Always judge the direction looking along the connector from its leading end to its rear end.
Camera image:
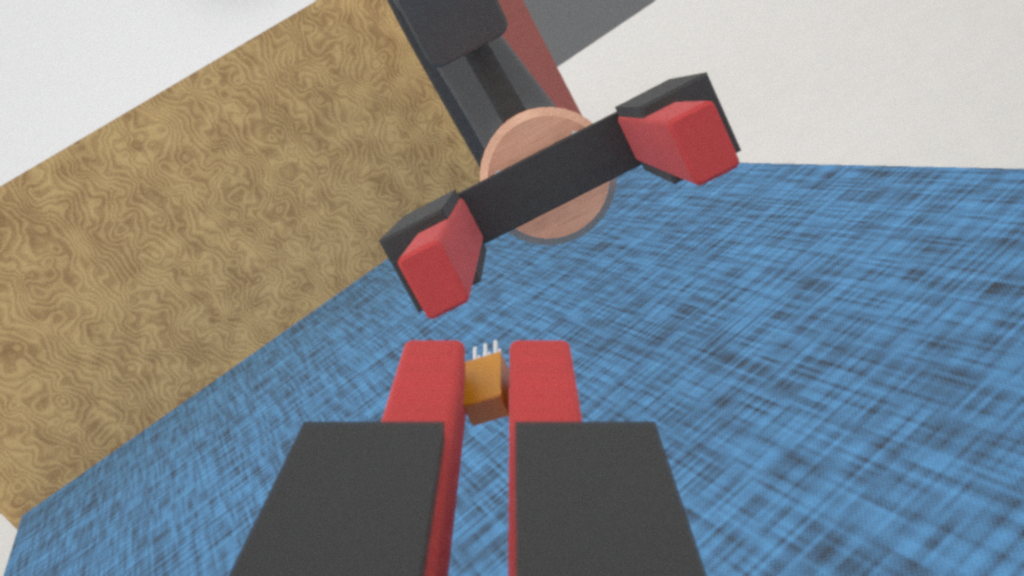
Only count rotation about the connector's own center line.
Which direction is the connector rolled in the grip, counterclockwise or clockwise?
Clockwise
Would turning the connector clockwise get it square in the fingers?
No
